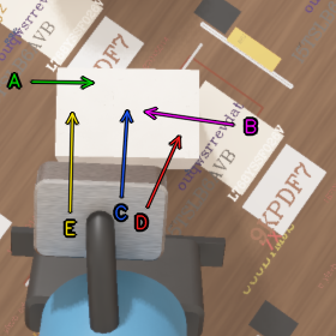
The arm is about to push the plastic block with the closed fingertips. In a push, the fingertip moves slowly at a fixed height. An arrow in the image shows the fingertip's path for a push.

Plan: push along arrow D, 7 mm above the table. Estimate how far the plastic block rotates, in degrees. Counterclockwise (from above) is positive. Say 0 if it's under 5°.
25

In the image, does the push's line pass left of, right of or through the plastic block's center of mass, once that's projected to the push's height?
Right of it

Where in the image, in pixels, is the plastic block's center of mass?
[126, 120]

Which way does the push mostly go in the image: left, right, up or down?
up

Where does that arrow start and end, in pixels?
From [147, 207] to [179, 137]
